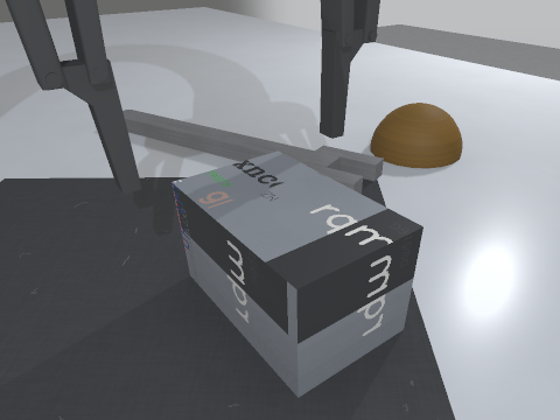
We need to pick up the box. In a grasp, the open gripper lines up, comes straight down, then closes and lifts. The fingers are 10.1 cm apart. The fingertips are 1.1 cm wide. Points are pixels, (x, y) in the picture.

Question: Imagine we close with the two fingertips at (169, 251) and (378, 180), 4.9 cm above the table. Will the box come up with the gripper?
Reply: Yes
